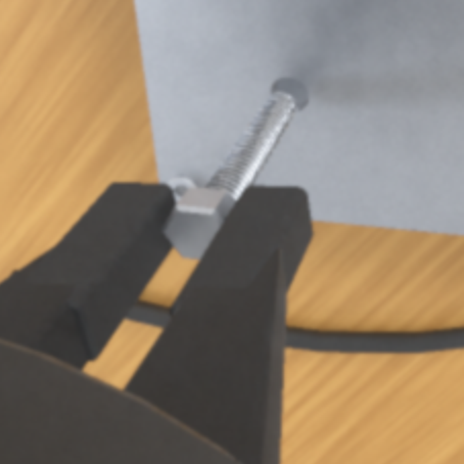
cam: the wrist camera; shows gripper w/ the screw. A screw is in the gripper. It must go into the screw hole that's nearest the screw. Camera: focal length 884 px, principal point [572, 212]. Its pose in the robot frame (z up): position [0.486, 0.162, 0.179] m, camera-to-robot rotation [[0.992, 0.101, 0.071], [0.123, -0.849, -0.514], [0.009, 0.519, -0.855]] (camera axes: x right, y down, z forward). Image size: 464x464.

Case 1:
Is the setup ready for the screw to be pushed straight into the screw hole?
Yes. It's lined up and straight, so push it straight in.
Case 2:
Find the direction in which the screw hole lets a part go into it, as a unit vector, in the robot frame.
[0.00, 0.00, -1.00]
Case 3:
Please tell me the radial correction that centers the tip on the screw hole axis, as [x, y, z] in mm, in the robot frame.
[0.1, 0.1, 0.0]
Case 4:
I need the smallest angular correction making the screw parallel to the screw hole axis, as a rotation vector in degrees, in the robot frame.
[0, 0, 0]
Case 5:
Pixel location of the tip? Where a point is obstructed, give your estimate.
[282, 105]
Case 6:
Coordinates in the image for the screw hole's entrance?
[289, 94]
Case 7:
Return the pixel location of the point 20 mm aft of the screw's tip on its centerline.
[250, 154]
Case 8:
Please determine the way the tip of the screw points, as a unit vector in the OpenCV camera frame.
[-0.01, -0.52, 0.85]
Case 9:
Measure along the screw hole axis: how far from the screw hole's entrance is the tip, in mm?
5 mm
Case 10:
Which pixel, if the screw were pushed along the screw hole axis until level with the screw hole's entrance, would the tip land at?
[289, 95]
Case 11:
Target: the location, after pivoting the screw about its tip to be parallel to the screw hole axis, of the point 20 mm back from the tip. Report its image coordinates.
[250, 154]
